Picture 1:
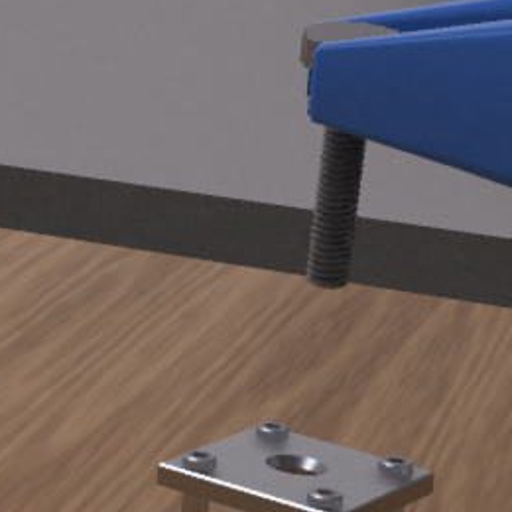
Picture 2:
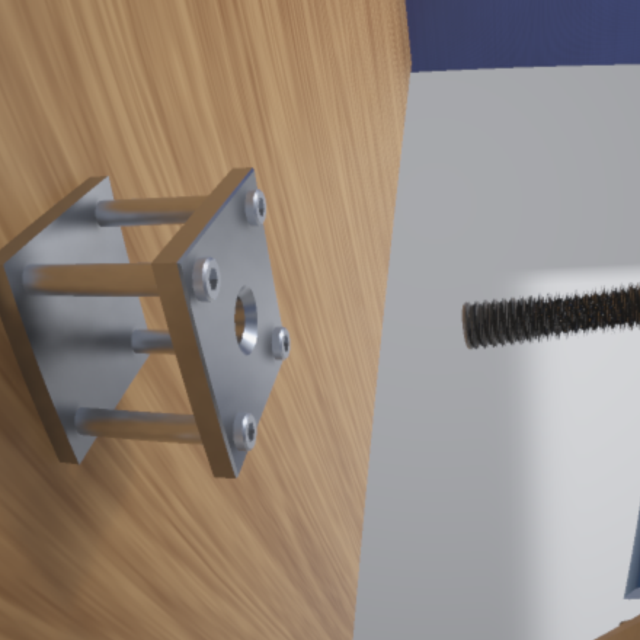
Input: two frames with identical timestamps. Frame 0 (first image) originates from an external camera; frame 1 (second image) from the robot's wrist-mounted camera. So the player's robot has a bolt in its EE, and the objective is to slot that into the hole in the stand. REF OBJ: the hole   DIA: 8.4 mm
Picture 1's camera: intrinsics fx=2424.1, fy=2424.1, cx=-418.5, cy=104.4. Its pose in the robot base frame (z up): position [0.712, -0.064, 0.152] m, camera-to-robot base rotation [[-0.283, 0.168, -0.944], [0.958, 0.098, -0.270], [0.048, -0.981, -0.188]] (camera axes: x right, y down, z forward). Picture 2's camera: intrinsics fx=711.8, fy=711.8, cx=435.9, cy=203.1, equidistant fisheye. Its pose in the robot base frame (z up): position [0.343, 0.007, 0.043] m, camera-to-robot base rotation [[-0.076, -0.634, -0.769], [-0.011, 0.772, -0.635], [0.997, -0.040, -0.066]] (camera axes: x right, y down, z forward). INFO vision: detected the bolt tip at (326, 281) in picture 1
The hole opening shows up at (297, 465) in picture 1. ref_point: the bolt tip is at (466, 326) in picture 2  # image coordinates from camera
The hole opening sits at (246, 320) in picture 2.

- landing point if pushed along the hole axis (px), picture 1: (306, 466)
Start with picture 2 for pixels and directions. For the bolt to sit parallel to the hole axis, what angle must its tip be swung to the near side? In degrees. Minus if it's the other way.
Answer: +8
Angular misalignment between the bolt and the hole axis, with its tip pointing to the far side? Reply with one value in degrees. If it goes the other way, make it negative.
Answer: +8
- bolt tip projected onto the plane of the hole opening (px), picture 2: (244, 329)
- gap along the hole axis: 36.8 mm
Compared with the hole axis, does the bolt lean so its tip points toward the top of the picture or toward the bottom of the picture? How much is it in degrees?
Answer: down, 4°
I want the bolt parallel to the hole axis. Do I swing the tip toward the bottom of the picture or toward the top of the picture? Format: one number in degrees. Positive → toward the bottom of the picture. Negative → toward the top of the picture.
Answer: -4
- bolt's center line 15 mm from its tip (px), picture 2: (560, 315)
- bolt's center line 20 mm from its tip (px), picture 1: (339, 183)
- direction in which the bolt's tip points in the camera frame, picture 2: [-0.97, 0.13, 0.19]
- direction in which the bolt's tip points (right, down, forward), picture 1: [-0.01, 0.94, 0.34]
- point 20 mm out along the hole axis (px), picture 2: (362, 319)
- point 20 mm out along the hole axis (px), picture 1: (307, 365)
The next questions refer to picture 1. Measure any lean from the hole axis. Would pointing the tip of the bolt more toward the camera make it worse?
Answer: No
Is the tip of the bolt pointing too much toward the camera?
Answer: No
